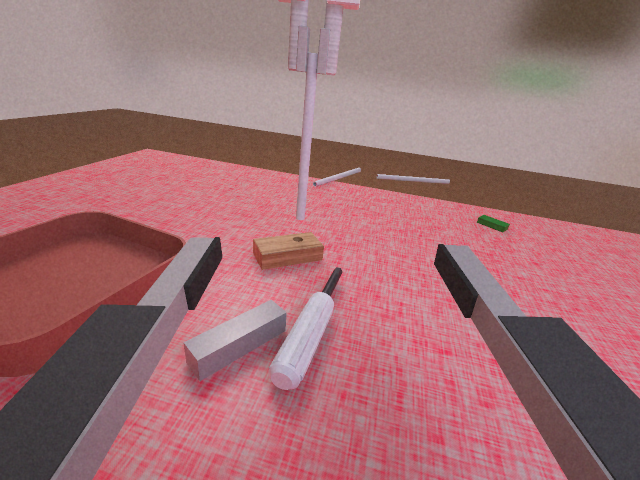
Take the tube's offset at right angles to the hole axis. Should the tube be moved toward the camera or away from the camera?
toward the camera

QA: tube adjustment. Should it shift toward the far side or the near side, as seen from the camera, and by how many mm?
Near side, 3.9 mm
